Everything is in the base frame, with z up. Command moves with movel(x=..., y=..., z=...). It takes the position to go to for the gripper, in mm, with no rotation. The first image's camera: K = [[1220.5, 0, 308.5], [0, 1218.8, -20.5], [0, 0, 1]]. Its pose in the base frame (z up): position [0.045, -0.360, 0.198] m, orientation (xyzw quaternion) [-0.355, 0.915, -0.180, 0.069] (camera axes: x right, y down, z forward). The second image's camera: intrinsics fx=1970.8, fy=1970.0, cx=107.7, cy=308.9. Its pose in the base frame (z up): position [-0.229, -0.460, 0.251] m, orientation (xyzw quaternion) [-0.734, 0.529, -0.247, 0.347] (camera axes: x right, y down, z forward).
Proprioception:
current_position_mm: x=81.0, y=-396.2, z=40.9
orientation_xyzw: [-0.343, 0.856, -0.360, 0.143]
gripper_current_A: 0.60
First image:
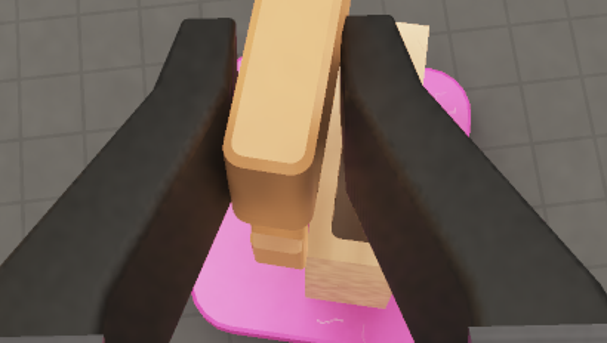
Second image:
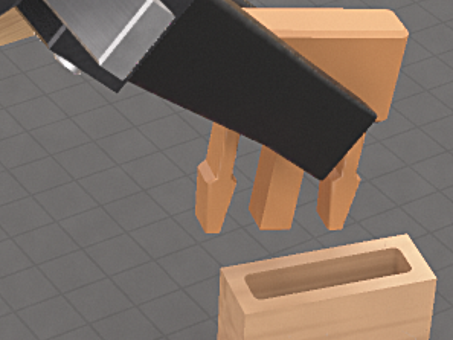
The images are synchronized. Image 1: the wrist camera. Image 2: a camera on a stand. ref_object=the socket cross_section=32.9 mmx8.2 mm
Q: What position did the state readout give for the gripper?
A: x=81.0, y=-396.2, z=40.9
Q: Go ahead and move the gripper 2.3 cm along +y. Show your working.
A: Now at x=81.0, y=-396.2, z=40.9
Move by x=0.0, y=23.0, z=0.0
x: 81.0 + 0.0 = 81.0
y: -396.2 + 23.0 = -373.2
z: 40.9 + 0.0 = 40.9
Answer: movel(x=81.0, y=-373.2, z=40.9)
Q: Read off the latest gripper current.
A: 0.60 A
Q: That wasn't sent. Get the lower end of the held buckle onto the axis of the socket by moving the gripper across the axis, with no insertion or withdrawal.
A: movel(x=77.7, y=-409.5, z=40.9)
